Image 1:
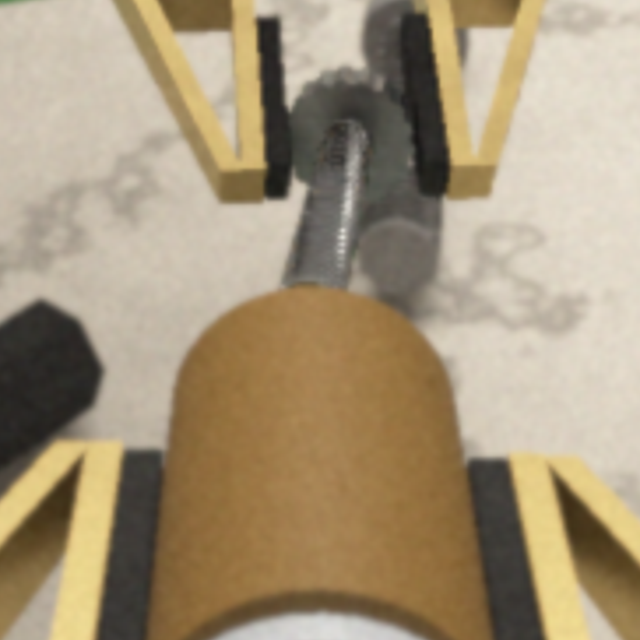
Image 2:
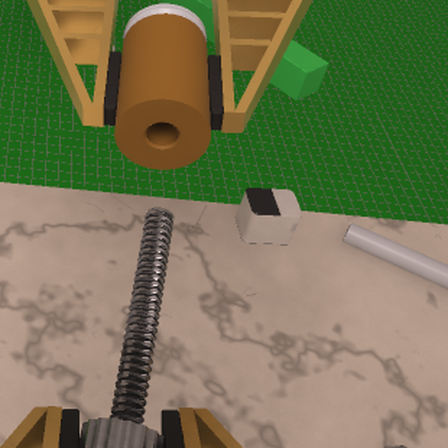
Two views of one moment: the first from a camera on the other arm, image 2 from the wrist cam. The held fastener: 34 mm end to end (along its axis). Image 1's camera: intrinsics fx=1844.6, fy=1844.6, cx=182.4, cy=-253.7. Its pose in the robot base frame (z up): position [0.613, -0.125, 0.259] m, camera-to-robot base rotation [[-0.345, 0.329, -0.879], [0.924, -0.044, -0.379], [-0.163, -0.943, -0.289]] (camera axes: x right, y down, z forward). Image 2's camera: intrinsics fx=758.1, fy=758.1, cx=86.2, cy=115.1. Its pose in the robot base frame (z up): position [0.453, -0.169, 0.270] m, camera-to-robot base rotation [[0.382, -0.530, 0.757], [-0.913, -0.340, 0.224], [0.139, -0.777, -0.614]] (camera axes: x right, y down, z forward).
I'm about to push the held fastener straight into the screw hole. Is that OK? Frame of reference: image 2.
No. Tilt the held fastener's tail end 7° right and 7° closer to the camera, pivoting on its tip. Move the held fastener 0.0022 m closer to the camera. Then guide it straight in.
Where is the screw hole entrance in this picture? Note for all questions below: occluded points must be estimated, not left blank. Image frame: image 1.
(313, 415)
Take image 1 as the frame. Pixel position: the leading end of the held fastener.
(308, 310)
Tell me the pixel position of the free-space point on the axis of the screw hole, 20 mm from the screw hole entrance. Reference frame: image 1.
(308, 220)
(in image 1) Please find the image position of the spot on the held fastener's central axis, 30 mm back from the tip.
(348, 142)
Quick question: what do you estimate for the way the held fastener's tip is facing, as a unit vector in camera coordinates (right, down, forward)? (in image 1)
[-0.16, 0.11, -0.98]
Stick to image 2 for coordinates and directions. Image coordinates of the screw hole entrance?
(162, 135)
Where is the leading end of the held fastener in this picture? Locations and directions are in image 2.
(160, 215)
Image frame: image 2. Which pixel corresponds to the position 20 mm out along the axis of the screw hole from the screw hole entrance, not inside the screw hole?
(159, 242)
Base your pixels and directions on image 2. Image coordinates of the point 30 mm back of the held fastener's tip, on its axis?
(123, 438)
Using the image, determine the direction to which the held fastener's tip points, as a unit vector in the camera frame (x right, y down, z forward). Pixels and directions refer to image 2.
[0.20, -0.74, 0.64]
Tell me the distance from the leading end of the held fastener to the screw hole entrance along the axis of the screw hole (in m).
0.0135 m
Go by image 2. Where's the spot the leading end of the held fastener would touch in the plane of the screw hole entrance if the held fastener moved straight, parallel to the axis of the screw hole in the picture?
(162, 146)
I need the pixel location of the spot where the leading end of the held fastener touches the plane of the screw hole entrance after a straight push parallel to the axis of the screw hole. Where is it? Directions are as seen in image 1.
(311, 454)
